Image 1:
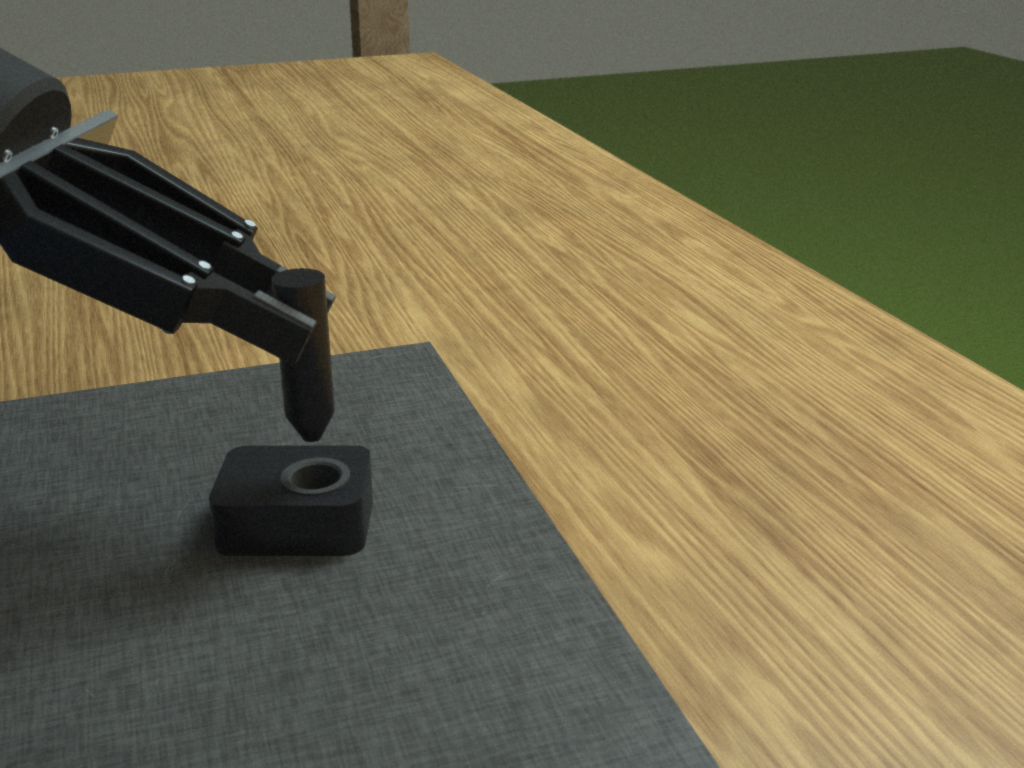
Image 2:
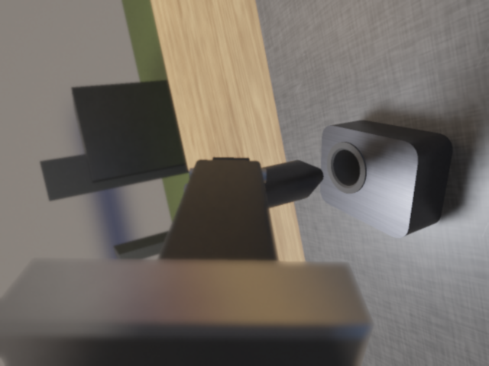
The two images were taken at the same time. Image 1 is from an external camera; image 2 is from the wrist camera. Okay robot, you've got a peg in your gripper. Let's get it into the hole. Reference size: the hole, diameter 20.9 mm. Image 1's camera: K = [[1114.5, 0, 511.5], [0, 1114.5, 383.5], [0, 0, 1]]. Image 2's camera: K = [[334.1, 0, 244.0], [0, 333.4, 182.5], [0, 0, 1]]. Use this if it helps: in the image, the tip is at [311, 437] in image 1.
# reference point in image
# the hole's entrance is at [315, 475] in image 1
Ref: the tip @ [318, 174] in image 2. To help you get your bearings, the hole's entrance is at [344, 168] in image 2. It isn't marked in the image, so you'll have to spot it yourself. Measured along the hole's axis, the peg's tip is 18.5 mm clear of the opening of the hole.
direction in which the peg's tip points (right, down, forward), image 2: [0.88, -0.21, 0.43]
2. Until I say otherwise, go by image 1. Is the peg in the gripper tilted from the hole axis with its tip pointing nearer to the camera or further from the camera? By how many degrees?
0 degrees
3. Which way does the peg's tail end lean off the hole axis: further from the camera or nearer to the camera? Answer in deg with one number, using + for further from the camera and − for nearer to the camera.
0
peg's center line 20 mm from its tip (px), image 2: [288, 182]
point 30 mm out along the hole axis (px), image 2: [301, 179]
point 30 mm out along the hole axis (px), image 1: [309, 413]
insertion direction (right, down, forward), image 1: [0.00, 0.89, 0.45]
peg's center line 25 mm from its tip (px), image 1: [307, 384]
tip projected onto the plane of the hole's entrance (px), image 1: [315, 475]
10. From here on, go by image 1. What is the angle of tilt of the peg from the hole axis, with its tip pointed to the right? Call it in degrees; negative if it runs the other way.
0
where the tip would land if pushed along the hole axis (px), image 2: [344, 168]
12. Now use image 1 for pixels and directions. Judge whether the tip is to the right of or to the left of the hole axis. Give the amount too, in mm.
0 mm
